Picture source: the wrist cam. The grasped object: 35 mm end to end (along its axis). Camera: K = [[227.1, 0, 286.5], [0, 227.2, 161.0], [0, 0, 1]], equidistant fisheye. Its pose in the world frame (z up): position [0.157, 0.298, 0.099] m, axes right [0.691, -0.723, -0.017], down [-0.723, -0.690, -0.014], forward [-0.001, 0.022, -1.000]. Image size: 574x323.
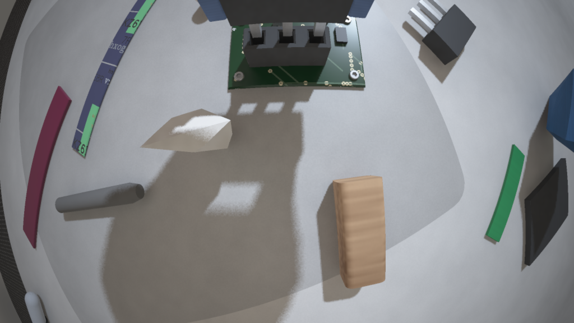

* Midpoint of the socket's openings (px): (286, 36)
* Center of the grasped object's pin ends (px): (287, 32)
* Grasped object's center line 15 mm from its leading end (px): (287, 9)
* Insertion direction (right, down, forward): [0.02, 0.01, 1.00]
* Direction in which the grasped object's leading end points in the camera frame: [0.02, 0.01, 1.00]
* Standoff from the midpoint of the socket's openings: 2 mm
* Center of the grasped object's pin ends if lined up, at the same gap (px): (286, 34)
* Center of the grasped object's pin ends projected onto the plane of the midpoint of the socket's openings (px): (287, 34)
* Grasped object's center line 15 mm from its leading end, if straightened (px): (287, 9)
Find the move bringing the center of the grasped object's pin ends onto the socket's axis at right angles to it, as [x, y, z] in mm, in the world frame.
[-1.0, -0.3, 0.0]
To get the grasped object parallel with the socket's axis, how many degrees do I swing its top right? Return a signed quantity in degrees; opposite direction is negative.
0
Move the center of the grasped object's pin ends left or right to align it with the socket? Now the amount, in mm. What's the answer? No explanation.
Left, 1 mm
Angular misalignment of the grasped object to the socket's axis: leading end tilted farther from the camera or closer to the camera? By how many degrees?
0°
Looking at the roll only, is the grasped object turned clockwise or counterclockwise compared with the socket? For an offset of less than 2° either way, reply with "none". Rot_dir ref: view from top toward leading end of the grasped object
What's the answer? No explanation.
none
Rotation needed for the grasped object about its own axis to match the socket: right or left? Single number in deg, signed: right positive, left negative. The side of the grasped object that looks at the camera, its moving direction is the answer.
0
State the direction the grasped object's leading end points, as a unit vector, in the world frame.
[0.00, 0.01, -1.00]
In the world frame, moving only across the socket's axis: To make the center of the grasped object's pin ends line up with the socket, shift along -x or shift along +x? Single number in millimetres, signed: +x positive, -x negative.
-1
